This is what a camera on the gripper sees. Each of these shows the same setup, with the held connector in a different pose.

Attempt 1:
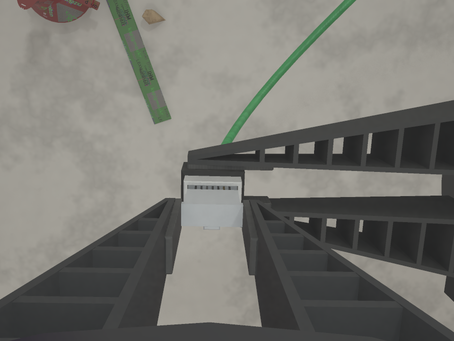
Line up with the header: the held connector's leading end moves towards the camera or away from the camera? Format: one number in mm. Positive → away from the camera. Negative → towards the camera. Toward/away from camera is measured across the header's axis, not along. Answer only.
0
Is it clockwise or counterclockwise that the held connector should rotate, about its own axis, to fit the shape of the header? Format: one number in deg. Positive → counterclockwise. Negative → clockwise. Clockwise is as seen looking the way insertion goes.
0
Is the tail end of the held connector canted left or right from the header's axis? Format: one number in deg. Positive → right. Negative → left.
0
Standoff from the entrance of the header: 4 mm

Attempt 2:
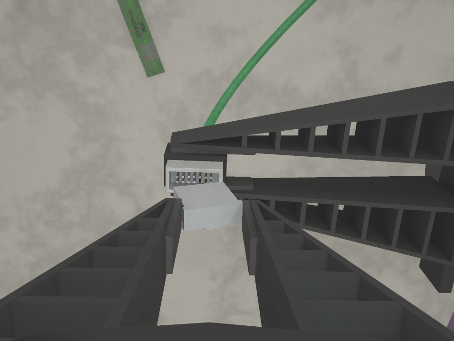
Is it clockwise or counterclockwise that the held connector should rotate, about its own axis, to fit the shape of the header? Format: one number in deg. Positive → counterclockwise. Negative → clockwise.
-1
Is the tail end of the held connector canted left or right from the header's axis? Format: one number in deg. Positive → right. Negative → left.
+18
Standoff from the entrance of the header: 9 mm

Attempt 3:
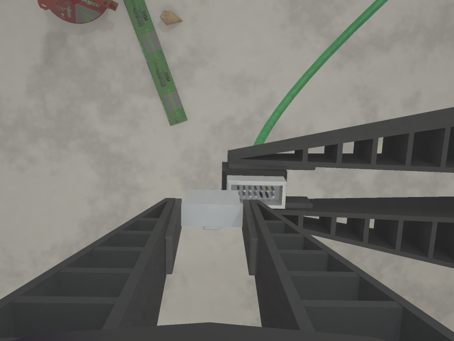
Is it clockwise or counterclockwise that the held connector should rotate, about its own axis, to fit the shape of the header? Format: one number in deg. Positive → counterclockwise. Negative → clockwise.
0
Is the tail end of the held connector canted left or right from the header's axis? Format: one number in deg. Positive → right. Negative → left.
0
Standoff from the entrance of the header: 1 mm

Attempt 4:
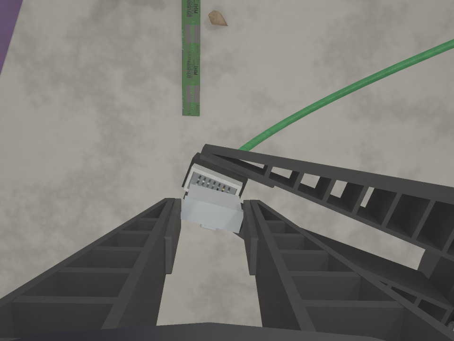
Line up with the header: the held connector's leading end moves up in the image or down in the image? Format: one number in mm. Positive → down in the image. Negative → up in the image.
0
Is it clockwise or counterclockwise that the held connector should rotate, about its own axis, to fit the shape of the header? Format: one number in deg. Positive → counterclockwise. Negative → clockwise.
-6
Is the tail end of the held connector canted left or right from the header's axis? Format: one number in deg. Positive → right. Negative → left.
+5
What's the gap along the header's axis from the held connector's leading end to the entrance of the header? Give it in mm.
Can't tell exactly when looking along the axis: probably 8 to 26 mm. A look from the side would help.

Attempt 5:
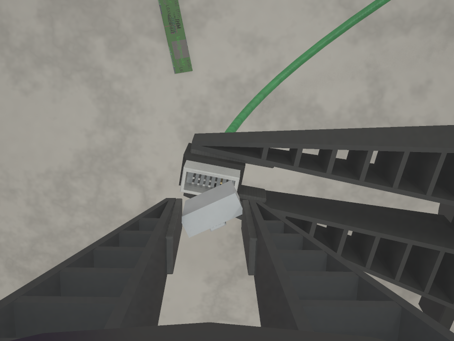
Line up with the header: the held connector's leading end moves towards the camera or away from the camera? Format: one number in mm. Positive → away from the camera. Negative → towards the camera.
-1
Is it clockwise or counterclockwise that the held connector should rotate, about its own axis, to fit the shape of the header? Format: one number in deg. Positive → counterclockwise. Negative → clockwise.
-35
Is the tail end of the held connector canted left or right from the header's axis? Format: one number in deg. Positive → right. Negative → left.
+3
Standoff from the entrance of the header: 9 mm
